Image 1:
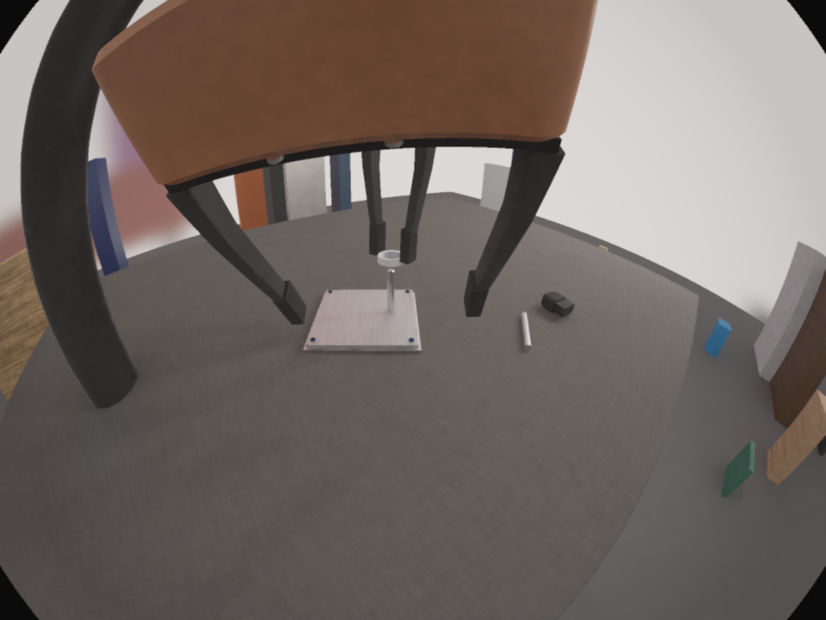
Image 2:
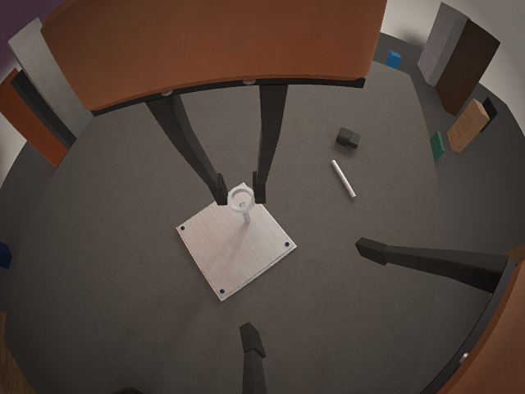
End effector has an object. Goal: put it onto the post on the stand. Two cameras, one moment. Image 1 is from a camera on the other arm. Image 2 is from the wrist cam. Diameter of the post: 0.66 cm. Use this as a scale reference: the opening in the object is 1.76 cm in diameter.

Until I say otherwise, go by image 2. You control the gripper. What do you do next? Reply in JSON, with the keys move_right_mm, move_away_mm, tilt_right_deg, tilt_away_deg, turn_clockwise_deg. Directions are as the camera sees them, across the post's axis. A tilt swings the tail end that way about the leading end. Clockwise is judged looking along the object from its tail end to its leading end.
{"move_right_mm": -0.3, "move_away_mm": -0.8, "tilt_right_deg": 0, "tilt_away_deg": 0, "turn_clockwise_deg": 0}

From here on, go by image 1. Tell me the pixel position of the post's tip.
[390, 269]

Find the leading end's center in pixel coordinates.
[391, 261]

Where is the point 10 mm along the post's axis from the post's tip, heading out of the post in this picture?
[390, 259]

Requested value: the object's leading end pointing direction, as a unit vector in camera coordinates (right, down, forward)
[-0.04, 0.85, 0.52]

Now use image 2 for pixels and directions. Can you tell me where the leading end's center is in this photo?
[242, 200]

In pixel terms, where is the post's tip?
[243, 205]

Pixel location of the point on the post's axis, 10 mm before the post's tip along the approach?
[241, 200]

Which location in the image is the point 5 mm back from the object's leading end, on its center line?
[241, 198]

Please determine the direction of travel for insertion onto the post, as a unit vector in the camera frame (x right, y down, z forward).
[0.04, 0.44, 0.90]

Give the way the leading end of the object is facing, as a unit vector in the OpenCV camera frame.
[0.04, 0.44, 0.90]

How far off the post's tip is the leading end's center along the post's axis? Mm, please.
8 mm

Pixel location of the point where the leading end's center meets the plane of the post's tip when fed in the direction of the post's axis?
[243, 204]

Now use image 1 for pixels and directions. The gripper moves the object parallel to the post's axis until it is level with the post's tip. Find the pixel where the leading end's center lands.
[391, 269]
